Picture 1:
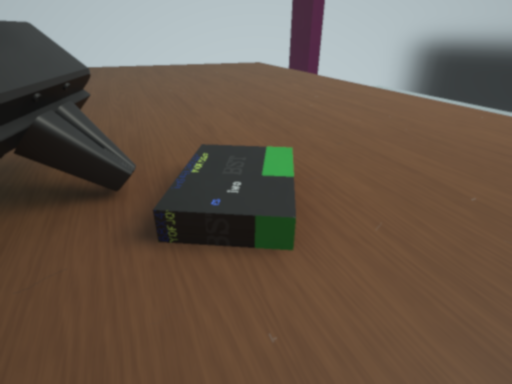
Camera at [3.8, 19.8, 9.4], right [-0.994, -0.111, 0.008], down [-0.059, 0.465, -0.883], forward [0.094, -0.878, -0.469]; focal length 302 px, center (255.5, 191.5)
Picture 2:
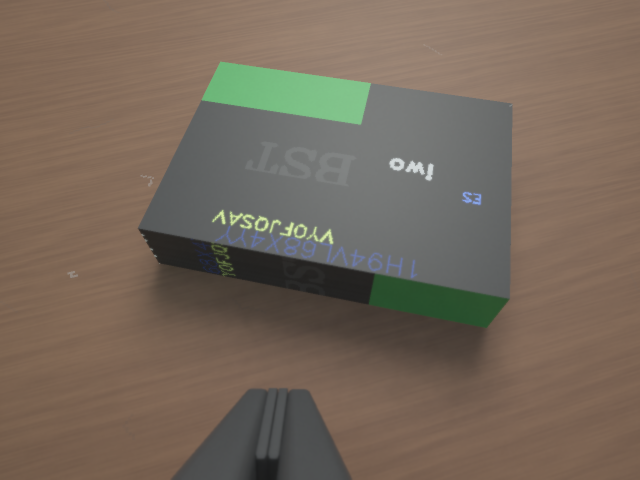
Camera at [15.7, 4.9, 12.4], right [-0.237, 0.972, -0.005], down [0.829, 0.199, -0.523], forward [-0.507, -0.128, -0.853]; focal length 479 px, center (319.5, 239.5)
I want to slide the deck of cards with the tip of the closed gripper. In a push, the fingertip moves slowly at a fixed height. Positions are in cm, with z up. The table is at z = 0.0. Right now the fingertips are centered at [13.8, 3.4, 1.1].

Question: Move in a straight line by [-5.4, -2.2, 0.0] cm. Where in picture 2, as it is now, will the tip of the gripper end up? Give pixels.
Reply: [256, 208]

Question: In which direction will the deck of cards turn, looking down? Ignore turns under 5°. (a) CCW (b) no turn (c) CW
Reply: c

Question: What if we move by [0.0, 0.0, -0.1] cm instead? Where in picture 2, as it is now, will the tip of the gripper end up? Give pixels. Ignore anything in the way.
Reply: [278, 419]

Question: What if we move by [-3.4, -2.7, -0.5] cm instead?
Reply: [221, 273]

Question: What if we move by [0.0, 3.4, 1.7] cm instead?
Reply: [446, 445]
